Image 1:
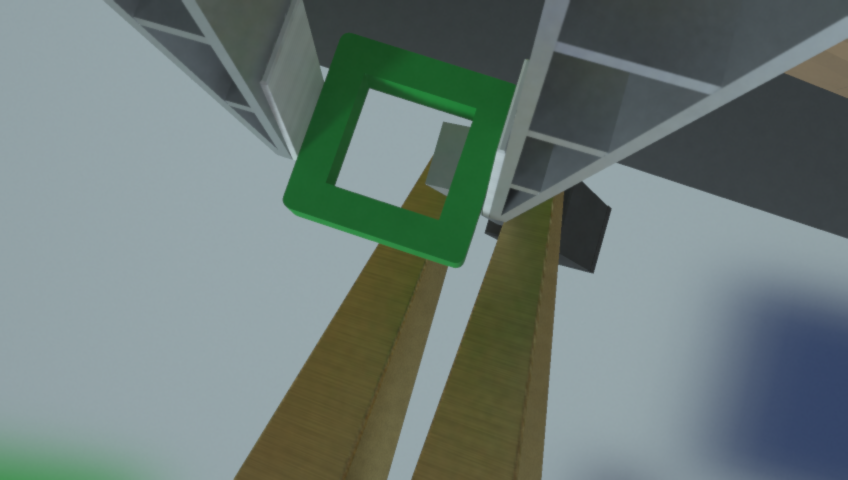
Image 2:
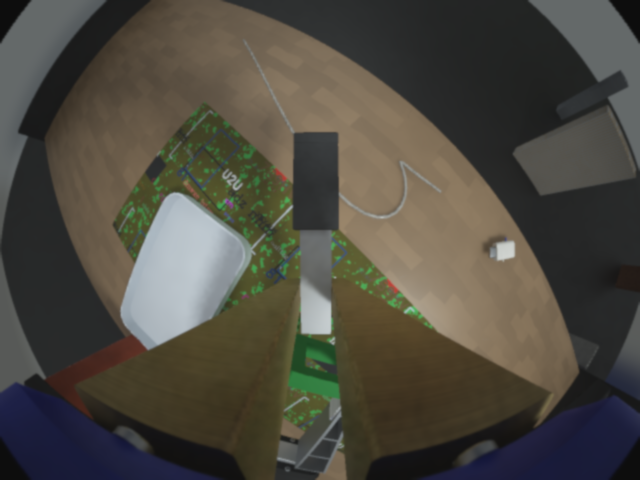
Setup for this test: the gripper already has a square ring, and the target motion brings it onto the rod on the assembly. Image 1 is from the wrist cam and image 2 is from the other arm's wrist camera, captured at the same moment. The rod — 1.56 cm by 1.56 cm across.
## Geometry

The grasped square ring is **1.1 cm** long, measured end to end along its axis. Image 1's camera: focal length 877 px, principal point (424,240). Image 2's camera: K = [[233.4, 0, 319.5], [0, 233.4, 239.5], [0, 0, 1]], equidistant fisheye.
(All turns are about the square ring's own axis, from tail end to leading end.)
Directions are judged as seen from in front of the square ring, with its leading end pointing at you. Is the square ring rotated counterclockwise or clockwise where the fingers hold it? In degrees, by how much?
counterclockwise, 1.6°

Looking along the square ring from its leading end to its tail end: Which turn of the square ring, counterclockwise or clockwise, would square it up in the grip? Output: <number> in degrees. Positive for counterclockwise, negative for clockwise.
-1.6

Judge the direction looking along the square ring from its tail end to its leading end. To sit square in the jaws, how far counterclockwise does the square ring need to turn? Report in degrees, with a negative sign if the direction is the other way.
1.6
